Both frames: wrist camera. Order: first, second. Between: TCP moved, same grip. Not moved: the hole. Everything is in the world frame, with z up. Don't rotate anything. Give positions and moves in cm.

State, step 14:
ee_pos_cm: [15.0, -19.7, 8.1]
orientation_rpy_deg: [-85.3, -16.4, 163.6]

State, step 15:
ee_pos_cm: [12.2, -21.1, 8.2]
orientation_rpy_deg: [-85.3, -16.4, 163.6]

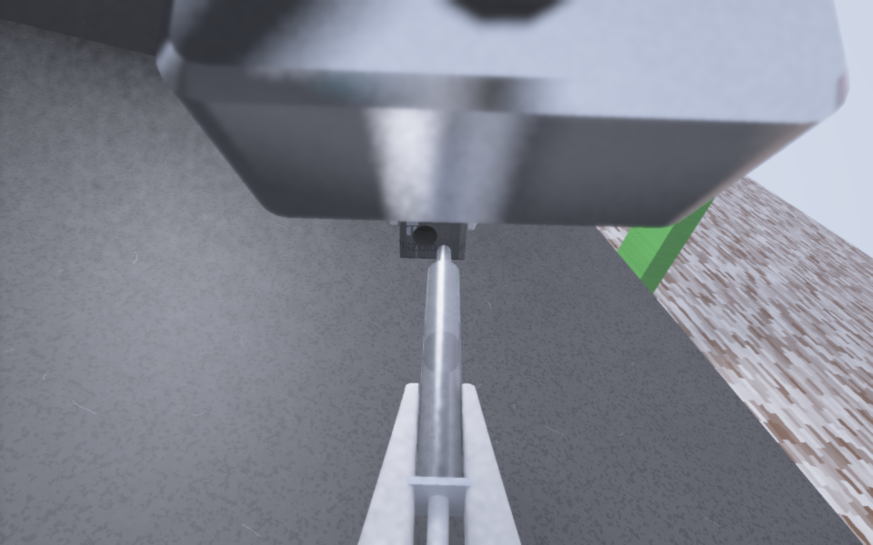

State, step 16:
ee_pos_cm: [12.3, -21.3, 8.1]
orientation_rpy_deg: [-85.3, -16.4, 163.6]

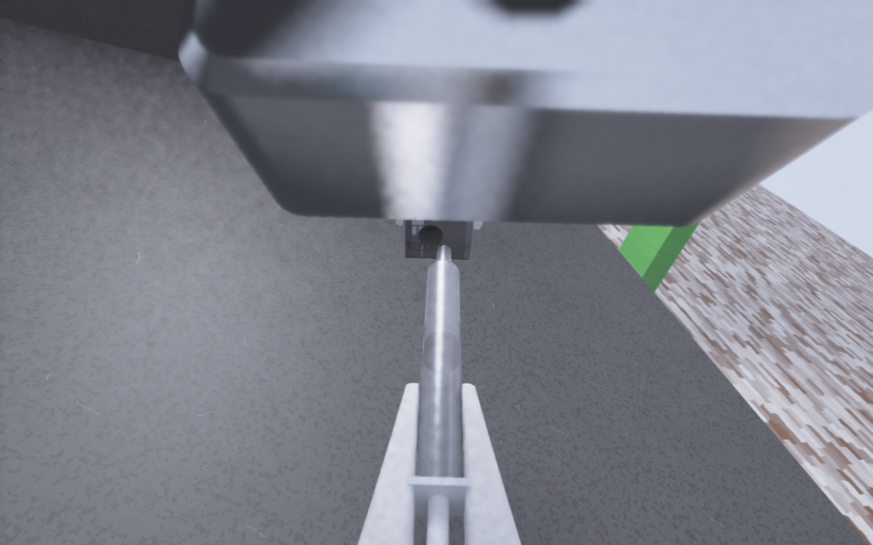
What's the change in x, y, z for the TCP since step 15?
[0.1, -0.2, -0.1]
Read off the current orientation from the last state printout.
[-85.3, -16.4, 163.6]
